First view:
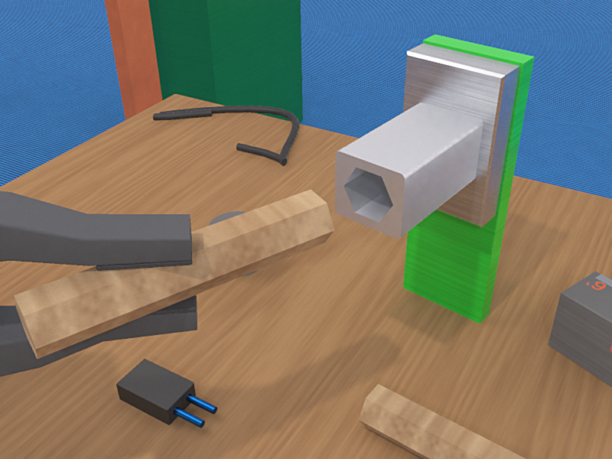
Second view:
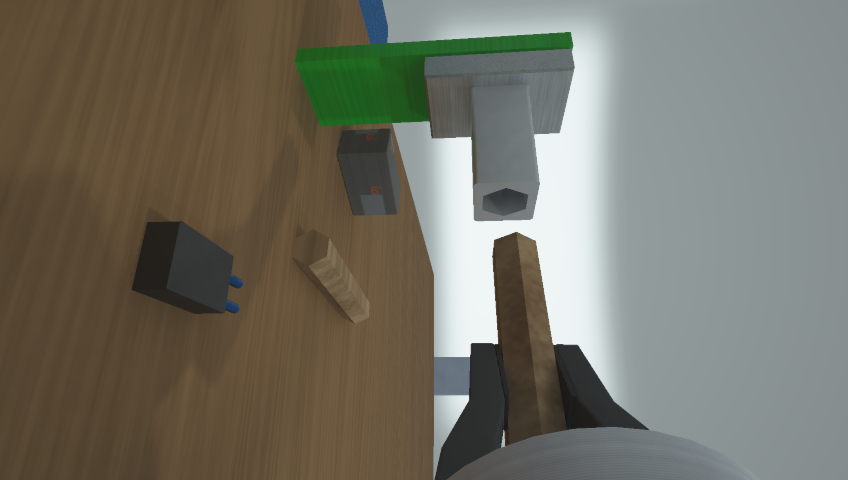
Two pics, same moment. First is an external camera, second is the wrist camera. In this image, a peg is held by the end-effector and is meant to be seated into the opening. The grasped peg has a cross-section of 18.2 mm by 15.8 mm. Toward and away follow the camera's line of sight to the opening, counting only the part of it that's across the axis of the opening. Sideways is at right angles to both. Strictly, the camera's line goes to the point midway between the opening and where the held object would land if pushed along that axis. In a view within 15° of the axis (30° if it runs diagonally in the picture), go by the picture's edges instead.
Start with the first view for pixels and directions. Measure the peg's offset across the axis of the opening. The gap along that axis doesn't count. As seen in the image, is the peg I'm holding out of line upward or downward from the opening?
upward
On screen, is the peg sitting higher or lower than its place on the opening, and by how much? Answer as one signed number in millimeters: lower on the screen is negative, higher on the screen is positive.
+3.5 mm
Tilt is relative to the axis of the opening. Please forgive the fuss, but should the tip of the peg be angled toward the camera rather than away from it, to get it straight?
No
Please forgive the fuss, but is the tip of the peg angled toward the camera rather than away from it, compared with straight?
Yes
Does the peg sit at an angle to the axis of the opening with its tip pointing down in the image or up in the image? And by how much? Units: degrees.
Down, 11 degrees
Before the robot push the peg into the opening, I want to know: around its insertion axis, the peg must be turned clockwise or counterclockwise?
Counterclockwise
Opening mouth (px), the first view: (367, 195)
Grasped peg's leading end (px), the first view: (317, 216)
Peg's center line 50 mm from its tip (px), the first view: (176, 269)
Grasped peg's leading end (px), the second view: (513, 248)
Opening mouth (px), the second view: (504, 202)
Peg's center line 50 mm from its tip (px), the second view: (526, 363)
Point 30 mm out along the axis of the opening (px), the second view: (509, 267)
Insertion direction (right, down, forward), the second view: [0.02, -0.87, 0.49]
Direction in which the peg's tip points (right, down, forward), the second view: [0.05, -0.70, 0.71]
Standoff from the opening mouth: 23.4 mm
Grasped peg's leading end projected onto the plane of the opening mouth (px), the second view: (509, 198)
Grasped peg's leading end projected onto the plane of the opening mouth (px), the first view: (360, 187)
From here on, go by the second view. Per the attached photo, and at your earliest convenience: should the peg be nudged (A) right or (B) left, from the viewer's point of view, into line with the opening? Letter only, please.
B
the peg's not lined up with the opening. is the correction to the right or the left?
to the left
